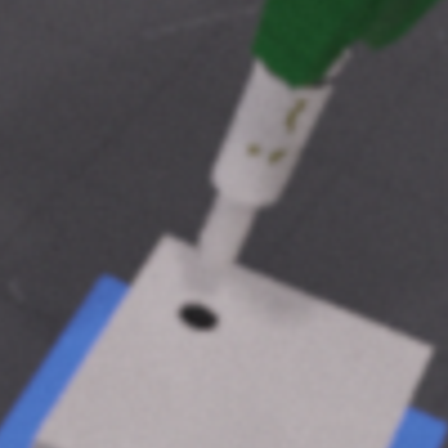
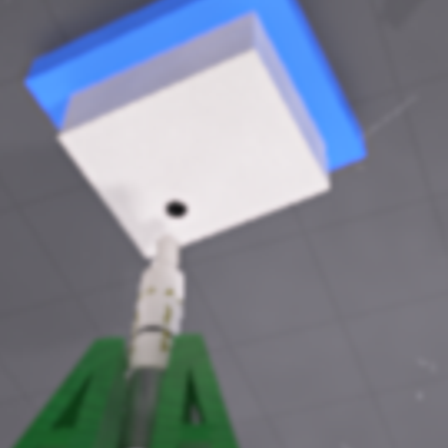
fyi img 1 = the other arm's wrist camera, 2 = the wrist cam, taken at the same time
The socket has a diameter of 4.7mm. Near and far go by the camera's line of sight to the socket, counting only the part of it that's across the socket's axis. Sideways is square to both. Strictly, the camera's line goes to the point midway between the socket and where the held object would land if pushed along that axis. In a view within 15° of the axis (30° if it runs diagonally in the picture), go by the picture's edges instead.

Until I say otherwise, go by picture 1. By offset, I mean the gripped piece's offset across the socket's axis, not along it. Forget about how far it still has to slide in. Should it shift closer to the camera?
Yes

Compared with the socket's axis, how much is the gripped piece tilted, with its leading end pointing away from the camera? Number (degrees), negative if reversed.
-0.5

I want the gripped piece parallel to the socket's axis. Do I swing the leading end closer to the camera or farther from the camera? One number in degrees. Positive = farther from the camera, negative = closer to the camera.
0.5

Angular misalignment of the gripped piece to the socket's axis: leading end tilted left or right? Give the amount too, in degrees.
0.8° left
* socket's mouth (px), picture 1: [198, 316]
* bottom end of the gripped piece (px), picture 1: [211, 261]
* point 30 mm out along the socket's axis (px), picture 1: [291, 98]
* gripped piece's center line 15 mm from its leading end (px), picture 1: [259, 153]
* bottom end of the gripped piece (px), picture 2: [168, 239]
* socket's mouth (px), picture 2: [176, 209]
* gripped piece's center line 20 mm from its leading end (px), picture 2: [158, 316]
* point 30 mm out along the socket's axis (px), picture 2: [164, 324]
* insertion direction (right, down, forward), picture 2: [0.03, -0.62, 0.79]
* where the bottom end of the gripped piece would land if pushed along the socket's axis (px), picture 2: [170, 217]
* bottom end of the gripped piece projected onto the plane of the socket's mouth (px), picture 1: [194, 303]

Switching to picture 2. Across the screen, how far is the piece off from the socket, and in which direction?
0.9 mm to the left
